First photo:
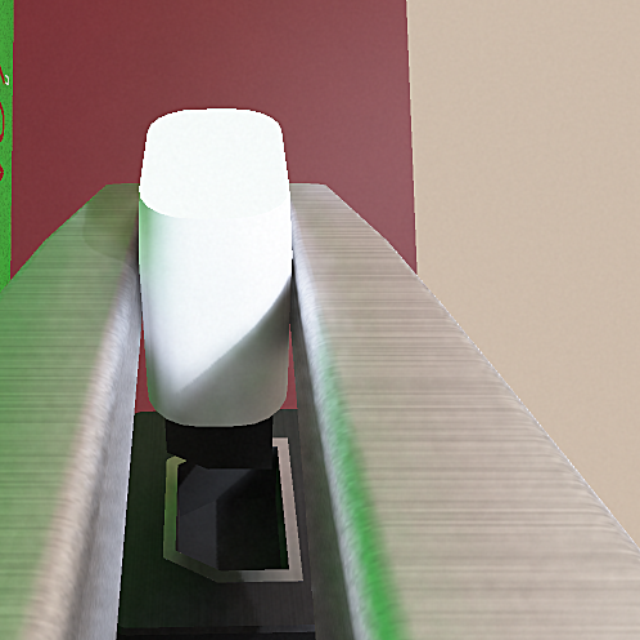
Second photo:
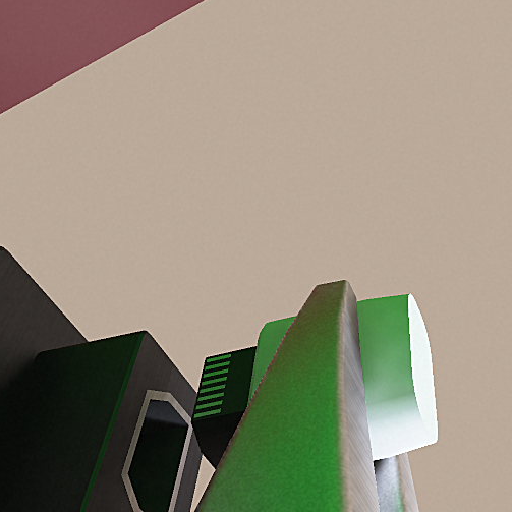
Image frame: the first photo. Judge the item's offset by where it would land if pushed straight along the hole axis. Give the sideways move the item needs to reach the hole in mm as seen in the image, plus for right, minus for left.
+1.1 mm
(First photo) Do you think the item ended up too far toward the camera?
No
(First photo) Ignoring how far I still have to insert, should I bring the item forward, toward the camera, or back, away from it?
I should bring it forward.
